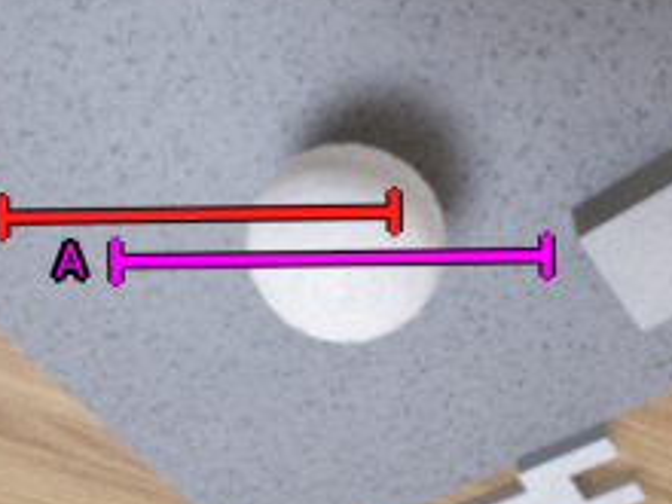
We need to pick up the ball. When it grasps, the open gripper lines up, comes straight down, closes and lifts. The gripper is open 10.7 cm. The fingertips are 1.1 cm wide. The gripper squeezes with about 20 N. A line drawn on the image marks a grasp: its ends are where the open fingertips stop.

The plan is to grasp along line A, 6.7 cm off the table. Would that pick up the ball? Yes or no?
No
